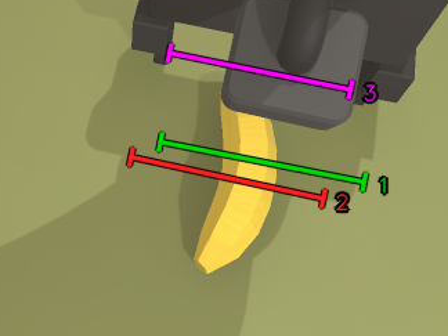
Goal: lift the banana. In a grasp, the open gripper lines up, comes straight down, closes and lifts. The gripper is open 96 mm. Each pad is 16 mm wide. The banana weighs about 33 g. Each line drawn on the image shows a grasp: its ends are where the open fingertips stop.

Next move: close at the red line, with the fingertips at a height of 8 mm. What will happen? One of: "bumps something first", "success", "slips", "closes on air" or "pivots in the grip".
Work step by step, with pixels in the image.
Open fingertips: (131, 157) and (323, 198)
Way in: clear.
The fingers overlap it by 15 mm from their tips.
Width at the pads: 26 mm
Once gripped, the pads press on it head-on.
Weight: about 33 g
Center of mass: (241, 172), 4 mm horizontally from the middle of where it's gripped
The pads can hold that.
Answer: success
